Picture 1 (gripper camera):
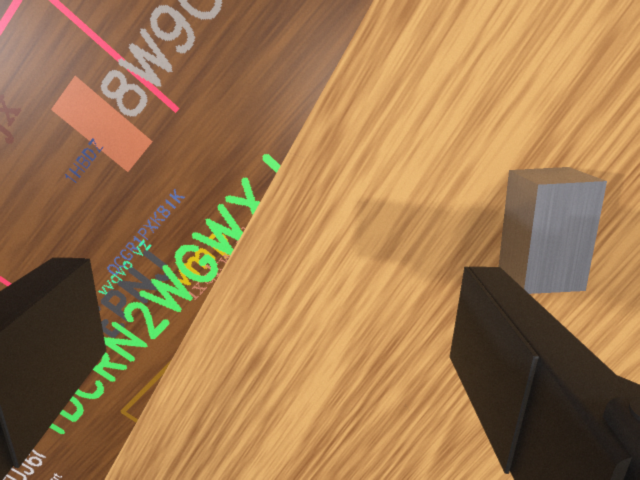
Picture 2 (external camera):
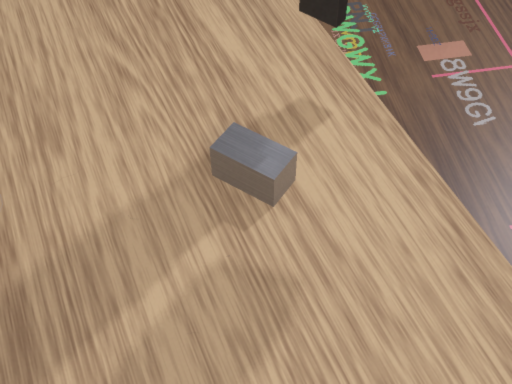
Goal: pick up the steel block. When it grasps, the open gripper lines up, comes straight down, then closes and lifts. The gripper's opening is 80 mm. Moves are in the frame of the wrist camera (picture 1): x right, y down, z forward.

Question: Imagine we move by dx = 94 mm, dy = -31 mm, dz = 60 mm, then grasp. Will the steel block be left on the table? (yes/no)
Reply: no
